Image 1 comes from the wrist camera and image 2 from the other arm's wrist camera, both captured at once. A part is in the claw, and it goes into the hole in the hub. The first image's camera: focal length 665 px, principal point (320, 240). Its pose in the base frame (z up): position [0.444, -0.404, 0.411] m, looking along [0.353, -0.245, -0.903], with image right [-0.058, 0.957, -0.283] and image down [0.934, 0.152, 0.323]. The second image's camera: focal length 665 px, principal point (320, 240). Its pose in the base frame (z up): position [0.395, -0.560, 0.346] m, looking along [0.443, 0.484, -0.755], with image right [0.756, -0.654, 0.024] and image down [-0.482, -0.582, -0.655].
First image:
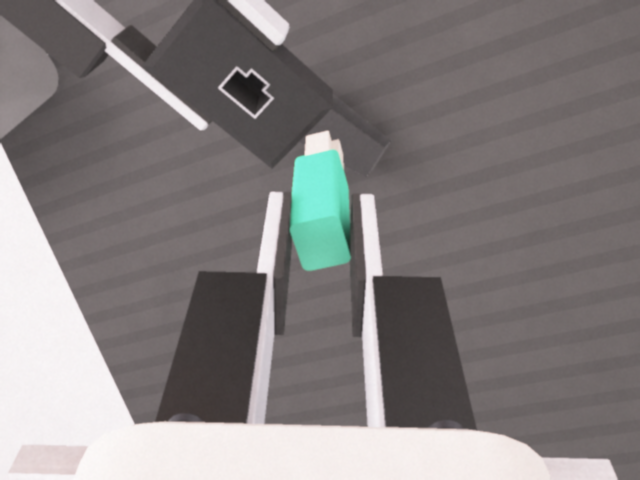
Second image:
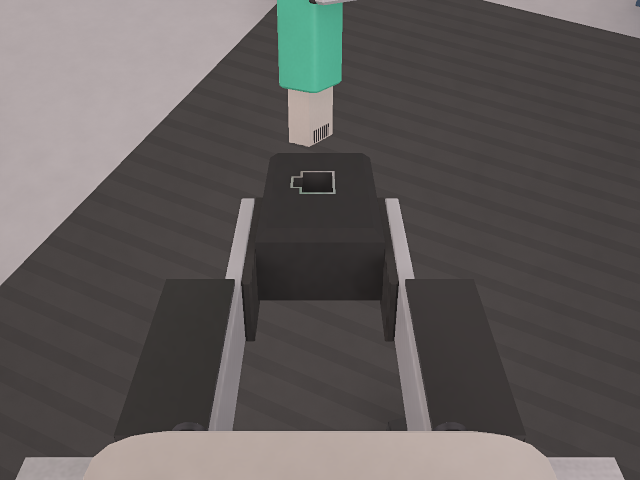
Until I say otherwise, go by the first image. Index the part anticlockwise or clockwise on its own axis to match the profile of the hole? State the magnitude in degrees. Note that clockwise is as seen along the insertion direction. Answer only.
anticlockwise, 33°
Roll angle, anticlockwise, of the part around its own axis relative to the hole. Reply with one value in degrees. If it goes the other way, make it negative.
-33
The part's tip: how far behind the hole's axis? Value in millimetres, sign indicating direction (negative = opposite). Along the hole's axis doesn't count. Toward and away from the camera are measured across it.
13.5
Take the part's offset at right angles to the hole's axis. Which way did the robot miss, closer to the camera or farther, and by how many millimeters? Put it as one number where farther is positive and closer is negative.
+13.5 mm
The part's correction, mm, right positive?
-23.9 mm
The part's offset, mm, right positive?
23.9 mm
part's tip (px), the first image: (322, 150)
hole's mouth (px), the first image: (246, 93)
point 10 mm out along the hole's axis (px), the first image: (242, 106)
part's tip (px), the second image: (311, 138)
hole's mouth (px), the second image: (317, 182)
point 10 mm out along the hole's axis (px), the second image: (317, 142)
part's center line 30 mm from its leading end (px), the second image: (310, 25)
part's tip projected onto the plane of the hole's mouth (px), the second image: (311, 141)
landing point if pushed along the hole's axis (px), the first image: (322, 149)
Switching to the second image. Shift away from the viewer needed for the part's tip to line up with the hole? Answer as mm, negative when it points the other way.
-27.4
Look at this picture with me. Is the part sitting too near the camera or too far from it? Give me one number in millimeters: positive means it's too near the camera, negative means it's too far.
-27.4 mm
